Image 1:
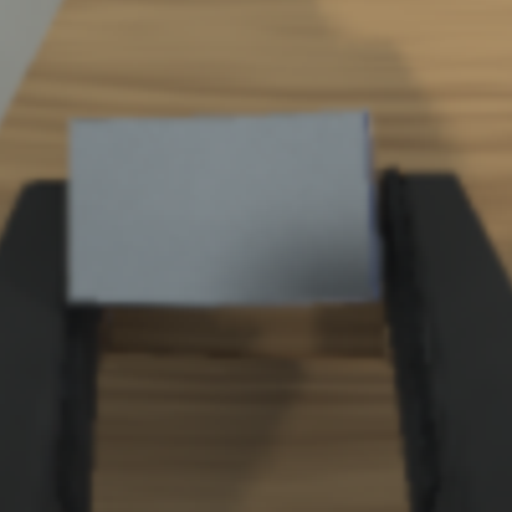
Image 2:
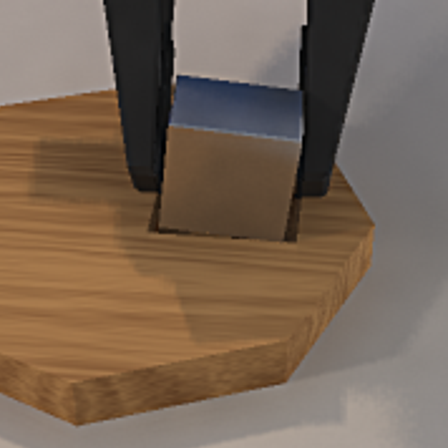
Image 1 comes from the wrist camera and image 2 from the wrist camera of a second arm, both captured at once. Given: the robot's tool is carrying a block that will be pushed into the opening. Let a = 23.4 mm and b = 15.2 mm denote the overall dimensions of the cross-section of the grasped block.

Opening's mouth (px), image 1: [249, 269]
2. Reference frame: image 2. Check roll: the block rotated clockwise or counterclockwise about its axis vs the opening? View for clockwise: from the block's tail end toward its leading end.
Counterclockwise
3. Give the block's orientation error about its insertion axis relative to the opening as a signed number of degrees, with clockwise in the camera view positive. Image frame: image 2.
-3°
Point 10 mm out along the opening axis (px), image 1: [250, 274]
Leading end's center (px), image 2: [223, 209]
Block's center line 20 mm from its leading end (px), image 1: [226, 214]
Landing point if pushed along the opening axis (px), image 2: [223, 218]
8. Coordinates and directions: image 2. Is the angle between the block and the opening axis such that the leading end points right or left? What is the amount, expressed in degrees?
Left, 6 degrees
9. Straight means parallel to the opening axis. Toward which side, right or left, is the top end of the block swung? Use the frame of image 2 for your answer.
right
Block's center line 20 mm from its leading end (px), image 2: [235, 127]
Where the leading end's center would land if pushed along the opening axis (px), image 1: [253, 228]
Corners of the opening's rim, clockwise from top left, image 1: [113, 172], [389, 179], [387, 359], [106, 353]
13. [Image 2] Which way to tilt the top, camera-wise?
Away from the camera.
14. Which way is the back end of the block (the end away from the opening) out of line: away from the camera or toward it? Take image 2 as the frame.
Toward it
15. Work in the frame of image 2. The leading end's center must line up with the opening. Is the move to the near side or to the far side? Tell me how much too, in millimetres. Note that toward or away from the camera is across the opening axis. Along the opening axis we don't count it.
Far side, 4.0 mm
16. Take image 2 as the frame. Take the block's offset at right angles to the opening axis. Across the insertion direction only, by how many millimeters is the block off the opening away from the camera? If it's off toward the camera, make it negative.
-4.0 mm
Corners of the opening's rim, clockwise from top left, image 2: [167, 175], [297, 183], [291, 238], [153, 229]
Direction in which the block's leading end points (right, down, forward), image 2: [-0.11, 0.71, 0.69]
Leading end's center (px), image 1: [253, 229]
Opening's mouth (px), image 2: [227, 206]
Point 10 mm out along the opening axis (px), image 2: [227, 163]
